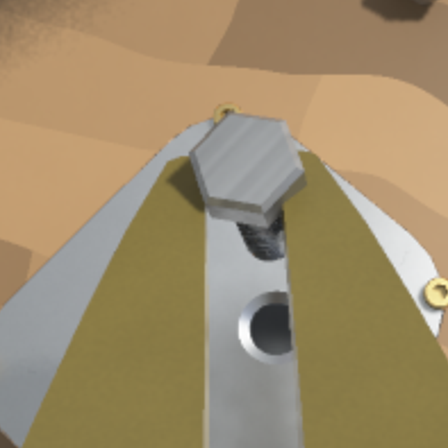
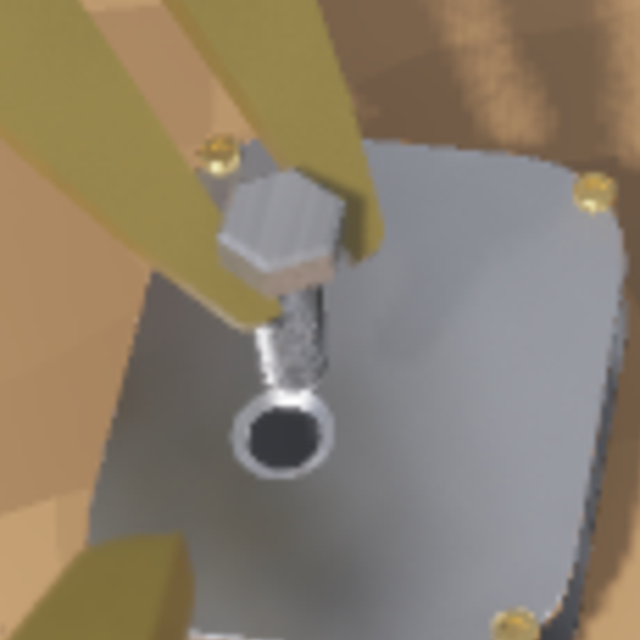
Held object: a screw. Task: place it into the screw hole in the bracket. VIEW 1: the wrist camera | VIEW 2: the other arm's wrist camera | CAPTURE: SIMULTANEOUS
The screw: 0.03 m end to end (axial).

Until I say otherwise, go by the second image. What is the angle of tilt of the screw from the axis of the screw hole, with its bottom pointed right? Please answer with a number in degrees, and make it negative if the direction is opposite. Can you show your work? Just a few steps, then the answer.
Bottom at (293, 368)
20 mm back along its center line: (284, 267)
If it were straight, that would be at (272, 274)
The difference has a component of 14.4 px right
At about 9.2 px/mm, that's 14.4 / 9.2 = 1.6 mm
Its tail end leans asin(1.6 / 20) = 5° that way, so its bottom points left
Answer: -5
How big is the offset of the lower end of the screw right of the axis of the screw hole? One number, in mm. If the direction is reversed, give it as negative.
3.0
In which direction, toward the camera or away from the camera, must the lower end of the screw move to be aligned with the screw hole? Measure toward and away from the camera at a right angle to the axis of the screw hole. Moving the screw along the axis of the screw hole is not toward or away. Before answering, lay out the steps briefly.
The second image: bottom at (293, 368), screw hole at (283, 433)
The first image: bottom at (270, 237), screw hole at (276, 327)
Let g be the gap along the axis, d the offset away from the second image's camera, and s the offset to the right in the second image
s ≈ 3.0 mm
In the second image it looks 7.0 mm out along the axis: 0.51 g + 0.86 d - 0.01 s = 7.0
In the first image it looks 13.4 mm out along the axis: 0.23 g - 0.9 d + 0.36 s = 13.4
Solving: g = 25.8 mm, d = -7.1 mm
Answer: Away
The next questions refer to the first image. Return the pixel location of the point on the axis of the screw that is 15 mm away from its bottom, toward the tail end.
(258, 201)
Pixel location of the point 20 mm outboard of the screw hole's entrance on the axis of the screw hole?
(274, 297)
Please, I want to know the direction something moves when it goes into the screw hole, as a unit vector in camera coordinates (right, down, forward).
[0.14, 0.31, 0.94]
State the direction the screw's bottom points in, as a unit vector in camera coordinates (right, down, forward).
[0.22, 0.30, 0.93]
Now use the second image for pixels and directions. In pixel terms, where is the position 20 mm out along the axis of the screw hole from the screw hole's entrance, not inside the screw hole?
(262, 351)
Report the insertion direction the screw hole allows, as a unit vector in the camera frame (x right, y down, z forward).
[0.03, 0.37, 0.93]
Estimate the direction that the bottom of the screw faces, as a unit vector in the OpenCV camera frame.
[-0.04, 0.42, 0.91]
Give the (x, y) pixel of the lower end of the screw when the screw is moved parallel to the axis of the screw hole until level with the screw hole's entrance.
(318, 474)
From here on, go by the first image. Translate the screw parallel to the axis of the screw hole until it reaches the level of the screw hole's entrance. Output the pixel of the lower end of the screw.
(273, 285)
